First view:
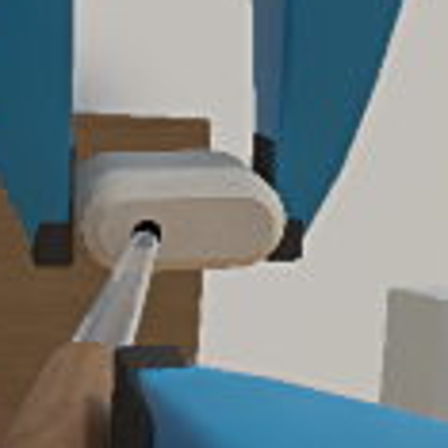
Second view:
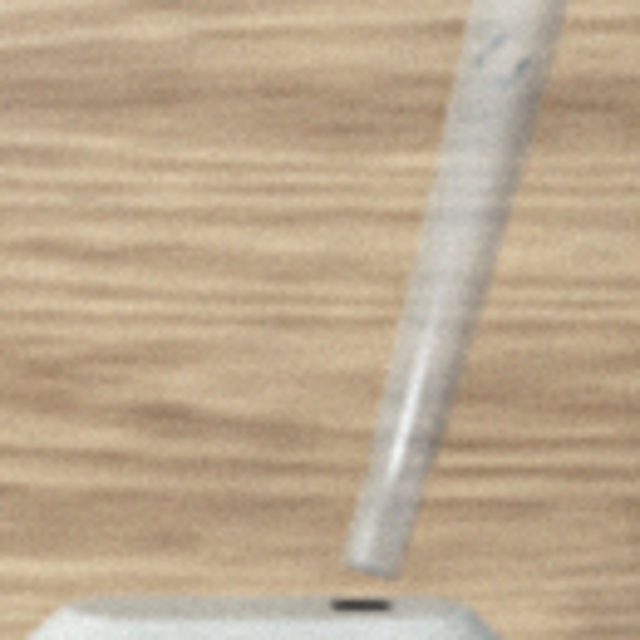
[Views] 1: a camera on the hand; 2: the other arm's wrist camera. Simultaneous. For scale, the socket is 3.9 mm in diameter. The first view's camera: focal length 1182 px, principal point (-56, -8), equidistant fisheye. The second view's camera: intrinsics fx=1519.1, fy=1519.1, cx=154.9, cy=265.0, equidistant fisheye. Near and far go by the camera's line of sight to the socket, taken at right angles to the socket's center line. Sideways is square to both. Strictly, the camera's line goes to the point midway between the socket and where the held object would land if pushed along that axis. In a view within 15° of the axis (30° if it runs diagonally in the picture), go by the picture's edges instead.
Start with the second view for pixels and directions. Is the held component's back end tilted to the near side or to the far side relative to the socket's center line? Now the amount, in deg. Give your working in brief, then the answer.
If it were straight, the held component would be seen about 82° from end-on
It's seen about 85° from end-on
Its back end leans 85 - 82 = 3° to the far side, so its tip points to the near side
So: far side, 3°
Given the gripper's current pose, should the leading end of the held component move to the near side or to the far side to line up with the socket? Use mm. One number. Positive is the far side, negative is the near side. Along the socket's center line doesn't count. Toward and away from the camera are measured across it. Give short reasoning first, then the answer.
The second view: tip at (369, 570), socket at (361, 605)
The first view: tip at (144, 244), socket at (146, 234)
Let g be the gap along the axis, d the offset away from the second view's camera, and s the offset to the right in the second view
s ≈ 0.5 mm
In the second view it looks 2.2 mm out along the axis: 0.99 g + 0.16 d = 2.2
In the first view it looks 1.0 mm out along the axis: 0.31 g + 0.75 d - 0.58 s = 1.0
Solving: g = 2.1 mm, d = 0.9 mm
So: -0.9
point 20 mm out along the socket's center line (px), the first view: (172, 278)
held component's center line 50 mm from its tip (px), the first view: (83, 390)
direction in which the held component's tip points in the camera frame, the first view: [0.28, -0.08, 0.96]
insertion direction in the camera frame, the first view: [0.01, -0.07, 1.00]
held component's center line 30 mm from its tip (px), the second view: (495, 106)
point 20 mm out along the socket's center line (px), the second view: (365, 278)
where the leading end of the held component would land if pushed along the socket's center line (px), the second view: (369, 603)
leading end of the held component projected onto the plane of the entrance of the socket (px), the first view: (142, 240)
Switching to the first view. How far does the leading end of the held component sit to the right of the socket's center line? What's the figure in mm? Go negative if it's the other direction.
-0.9
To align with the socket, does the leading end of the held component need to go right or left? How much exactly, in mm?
right, 0.9 mm
